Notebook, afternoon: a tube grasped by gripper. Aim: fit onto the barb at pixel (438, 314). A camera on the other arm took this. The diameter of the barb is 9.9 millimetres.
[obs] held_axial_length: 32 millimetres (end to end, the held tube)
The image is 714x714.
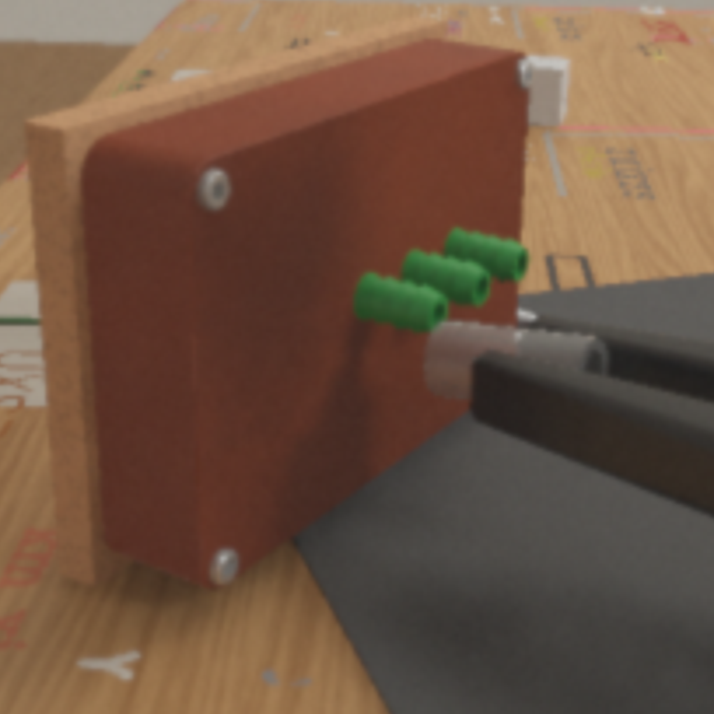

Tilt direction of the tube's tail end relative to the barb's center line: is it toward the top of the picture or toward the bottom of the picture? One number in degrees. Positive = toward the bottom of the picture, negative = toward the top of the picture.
-7
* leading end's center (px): (441, 358)
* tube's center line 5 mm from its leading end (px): (463, 360)
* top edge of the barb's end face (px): (443, 295)
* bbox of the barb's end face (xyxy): [428, 295, 448, 332]
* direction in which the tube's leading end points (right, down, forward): [-0.86, -0.09, 0.50]
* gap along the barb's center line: 4 mm
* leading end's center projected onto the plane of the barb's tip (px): (426, 354)
